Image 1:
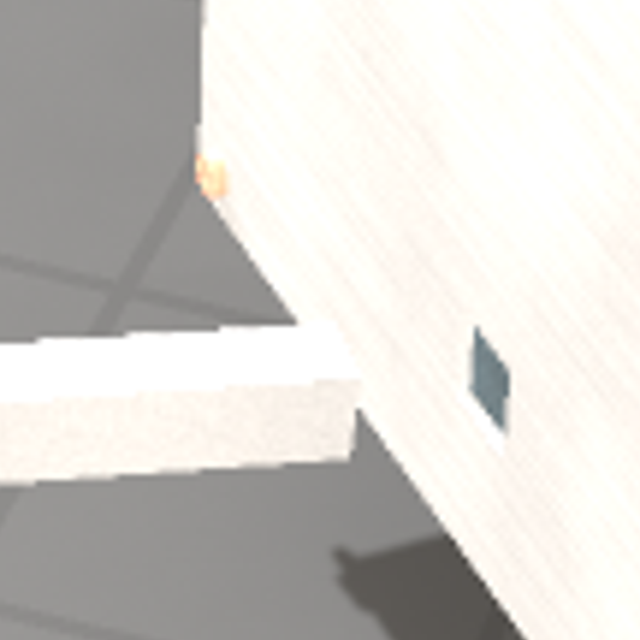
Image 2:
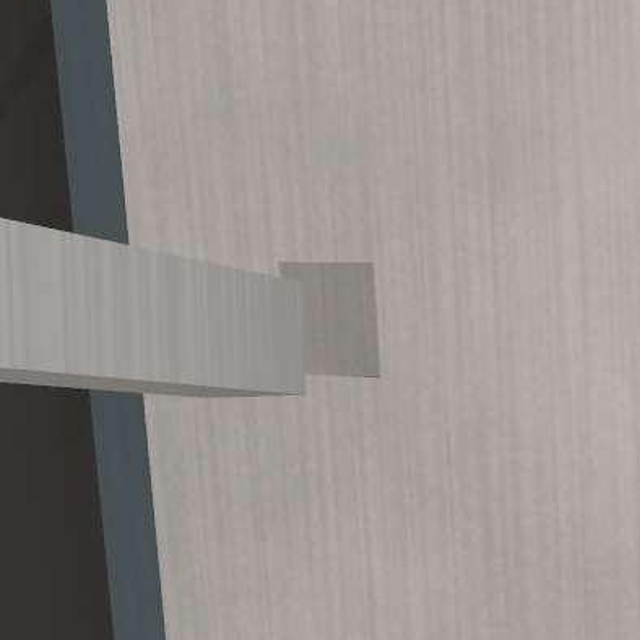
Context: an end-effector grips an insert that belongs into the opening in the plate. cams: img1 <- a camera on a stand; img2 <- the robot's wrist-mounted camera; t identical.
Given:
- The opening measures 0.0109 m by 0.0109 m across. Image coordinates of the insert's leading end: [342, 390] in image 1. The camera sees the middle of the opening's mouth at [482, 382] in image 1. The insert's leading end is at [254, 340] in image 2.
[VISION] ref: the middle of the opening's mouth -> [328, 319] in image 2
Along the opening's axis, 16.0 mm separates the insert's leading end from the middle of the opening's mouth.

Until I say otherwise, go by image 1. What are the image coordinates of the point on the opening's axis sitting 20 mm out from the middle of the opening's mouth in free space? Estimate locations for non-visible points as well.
[300, 431]
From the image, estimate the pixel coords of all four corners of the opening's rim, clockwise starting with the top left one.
[462, 307], [510, 371], [503, 457], [456, 393]
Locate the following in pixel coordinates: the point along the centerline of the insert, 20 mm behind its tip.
[146, 404]
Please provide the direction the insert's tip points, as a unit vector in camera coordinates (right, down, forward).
[0.96, -0.11, 0.27]
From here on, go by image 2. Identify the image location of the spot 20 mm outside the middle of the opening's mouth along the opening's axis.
[178, 334]
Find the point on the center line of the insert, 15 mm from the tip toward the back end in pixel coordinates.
[136, 324]
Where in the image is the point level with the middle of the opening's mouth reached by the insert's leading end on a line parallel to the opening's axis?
[368, 327]
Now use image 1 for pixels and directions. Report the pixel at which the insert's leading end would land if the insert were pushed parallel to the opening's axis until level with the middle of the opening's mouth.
[488, 351]
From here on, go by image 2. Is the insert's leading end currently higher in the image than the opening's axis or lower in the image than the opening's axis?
lower
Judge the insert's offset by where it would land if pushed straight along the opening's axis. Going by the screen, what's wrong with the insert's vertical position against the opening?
It's low
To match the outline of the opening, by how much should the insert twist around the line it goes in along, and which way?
Clockwise, 4°.
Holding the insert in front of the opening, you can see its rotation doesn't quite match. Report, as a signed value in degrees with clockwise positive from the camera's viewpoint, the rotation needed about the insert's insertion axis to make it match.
+4 degrees
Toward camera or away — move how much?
4 mm away from the camera.
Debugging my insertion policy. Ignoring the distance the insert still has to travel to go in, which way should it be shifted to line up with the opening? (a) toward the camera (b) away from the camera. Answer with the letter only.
b
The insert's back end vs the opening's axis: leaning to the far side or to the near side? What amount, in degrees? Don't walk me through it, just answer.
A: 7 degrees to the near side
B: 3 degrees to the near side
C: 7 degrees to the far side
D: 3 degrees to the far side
A
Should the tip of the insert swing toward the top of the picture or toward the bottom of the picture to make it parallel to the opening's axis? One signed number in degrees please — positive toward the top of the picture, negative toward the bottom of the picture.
9
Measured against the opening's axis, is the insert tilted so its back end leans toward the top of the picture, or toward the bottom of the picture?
up
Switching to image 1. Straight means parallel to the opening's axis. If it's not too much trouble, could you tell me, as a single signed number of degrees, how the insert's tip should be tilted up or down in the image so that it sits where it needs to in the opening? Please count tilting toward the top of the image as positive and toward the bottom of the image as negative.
+10°
